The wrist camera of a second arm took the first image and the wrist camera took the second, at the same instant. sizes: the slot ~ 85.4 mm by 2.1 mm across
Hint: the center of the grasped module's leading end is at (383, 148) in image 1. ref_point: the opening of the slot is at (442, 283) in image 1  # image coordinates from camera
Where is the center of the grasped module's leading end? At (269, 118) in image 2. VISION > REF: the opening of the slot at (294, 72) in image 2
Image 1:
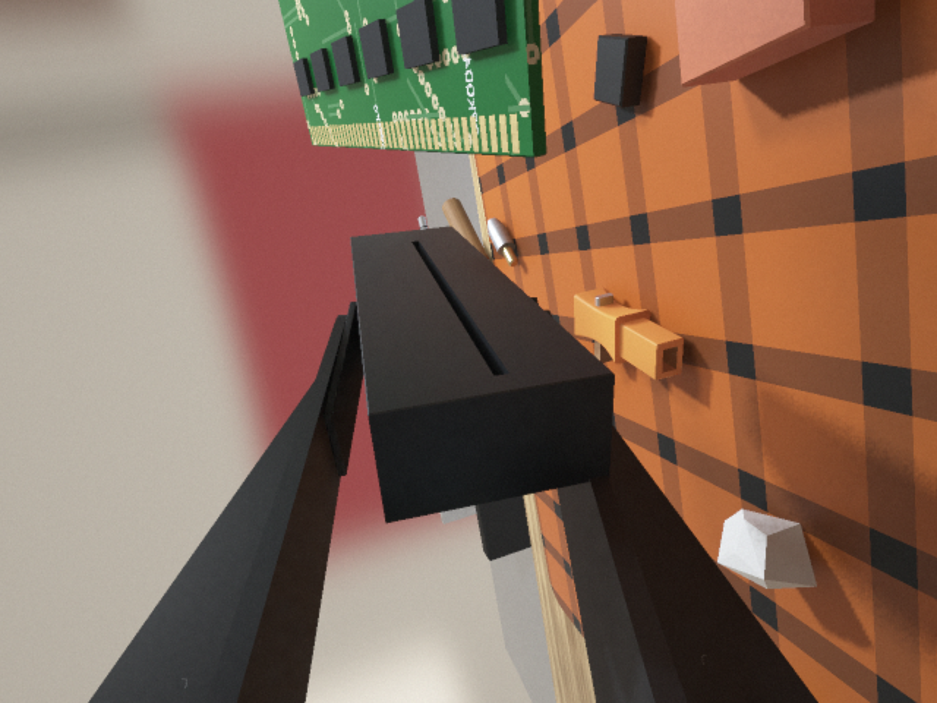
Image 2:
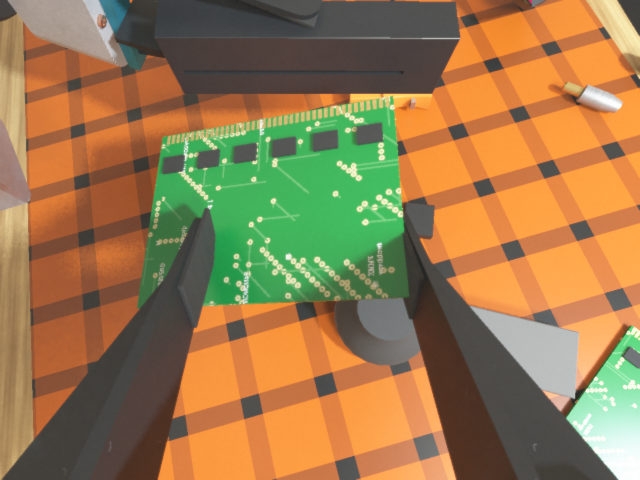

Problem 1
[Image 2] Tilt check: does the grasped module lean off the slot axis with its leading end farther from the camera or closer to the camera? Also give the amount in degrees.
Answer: 4 degrees farther
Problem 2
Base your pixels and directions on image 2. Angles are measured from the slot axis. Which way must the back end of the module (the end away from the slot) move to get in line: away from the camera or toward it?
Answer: Away from the camera
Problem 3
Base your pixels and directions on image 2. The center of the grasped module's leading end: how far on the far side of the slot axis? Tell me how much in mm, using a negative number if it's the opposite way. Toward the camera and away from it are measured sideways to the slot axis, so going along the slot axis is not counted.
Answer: -8.4
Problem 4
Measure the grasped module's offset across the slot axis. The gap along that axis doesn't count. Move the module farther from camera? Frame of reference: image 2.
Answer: Yes
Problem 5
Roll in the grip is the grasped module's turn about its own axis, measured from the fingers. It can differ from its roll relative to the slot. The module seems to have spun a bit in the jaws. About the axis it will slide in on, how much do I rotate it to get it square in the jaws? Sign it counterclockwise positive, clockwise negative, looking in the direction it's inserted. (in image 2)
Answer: -17°
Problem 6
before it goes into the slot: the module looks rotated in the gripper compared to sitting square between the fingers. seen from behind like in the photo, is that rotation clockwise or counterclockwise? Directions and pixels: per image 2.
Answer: counterclockwise
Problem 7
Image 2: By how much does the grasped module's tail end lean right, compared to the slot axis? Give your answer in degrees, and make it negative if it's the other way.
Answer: -1
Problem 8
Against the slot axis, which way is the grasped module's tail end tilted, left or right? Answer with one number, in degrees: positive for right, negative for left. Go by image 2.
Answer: -1
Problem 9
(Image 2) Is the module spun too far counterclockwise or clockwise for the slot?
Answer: Counterclockwise
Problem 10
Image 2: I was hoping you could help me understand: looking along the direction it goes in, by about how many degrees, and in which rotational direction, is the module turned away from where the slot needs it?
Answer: 17° counterclockwise
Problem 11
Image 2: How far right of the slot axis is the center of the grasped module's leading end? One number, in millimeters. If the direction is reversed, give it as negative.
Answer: -9.2
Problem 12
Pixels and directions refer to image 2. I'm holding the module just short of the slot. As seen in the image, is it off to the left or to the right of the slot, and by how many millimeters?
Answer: To the left, 9.2 mm
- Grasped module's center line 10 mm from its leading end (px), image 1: (370, 79)
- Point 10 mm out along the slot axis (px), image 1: (438, 233)
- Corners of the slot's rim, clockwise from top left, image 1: (412, 242), (419, 241), (506, 368), (490, 370)
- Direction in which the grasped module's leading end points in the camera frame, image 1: [0.12, 0.89, 0.44]
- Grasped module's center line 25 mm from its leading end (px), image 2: (266, 183)
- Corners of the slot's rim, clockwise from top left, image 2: (187, 70), (400, 70), (398, 74), (189, 74)
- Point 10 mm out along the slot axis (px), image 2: (294, 94)
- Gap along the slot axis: 26.2 mm
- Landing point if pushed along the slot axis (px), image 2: (270, 55)
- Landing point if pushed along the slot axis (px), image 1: (402, 302)
